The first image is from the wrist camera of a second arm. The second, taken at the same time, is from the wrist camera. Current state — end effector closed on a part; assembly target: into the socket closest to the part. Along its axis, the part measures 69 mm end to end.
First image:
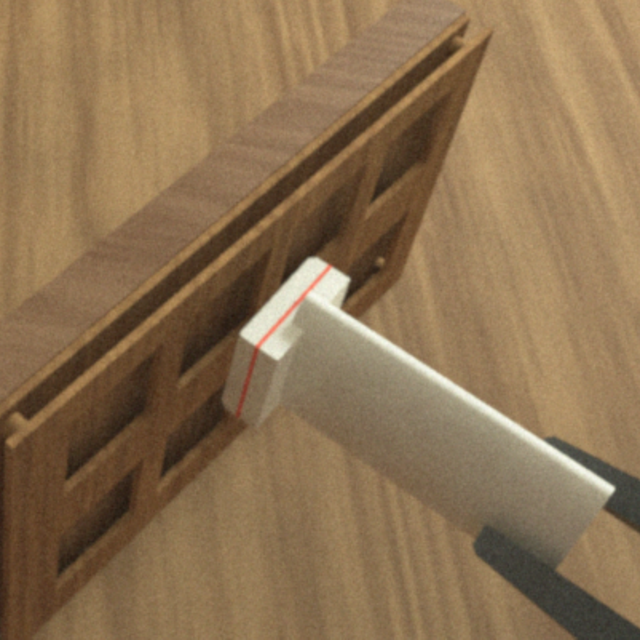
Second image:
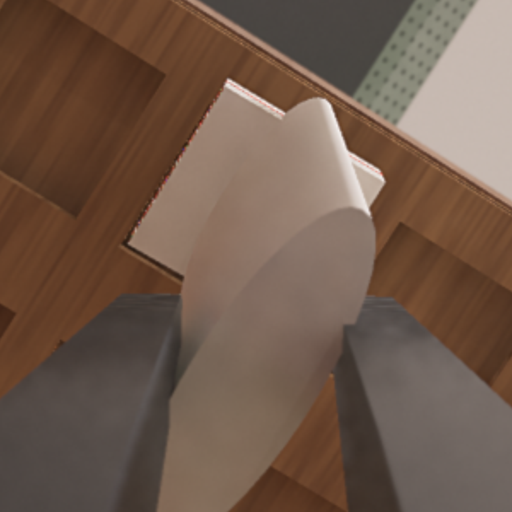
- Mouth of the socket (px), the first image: [223, 321]
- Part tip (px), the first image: [264, 330]
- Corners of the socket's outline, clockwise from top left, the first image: [189, 319], [272, 246], [253, 322], [175, 393]
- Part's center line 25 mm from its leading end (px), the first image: [369, 400]
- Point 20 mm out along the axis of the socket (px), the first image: [298, 377]
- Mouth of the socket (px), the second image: [238, 220]
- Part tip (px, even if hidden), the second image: [257, 197]
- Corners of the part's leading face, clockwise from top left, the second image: [229, 83], [372, 169], [285, 307], [141, 225]
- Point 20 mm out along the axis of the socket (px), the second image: [227, 250]
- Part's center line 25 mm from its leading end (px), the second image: [256, 244]
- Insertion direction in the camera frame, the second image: [-0.03, -0.10, 0.99]
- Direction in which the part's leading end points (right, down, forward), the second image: [-0.08, -0.15, 0.98]
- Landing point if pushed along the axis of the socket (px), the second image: [261, 186]
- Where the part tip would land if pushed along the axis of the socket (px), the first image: [227, 302]
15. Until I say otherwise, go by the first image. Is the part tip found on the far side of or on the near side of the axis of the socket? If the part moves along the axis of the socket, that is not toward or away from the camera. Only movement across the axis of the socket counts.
Near side
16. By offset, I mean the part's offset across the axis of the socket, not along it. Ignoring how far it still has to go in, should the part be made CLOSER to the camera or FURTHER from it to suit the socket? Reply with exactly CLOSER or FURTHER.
FURTHER
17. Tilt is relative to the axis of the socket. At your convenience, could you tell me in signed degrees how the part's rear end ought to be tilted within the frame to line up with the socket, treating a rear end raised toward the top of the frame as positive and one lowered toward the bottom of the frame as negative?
-2.7°
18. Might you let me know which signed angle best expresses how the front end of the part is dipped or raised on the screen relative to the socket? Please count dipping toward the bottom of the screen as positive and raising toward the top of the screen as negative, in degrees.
+2.7°
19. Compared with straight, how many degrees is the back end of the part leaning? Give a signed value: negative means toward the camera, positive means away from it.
+3.1°
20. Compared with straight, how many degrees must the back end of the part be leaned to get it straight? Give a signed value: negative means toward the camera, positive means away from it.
-3.1°
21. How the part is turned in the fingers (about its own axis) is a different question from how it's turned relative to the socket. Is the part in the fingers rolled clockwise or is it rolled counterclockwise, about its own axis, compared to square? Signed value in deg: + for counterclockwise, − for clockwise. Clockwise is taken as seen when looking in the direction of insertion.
-29.9
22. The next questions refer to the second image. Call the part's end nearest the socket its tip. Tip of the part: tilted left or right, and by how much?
Left by 2.8°
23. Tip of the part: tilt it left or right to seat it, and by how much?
Right by 2.8°
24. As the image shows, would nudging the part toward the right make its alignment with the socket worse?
Yes
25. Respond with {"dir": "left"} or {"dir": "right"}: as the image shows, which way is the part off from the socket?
{"dir": "right"}
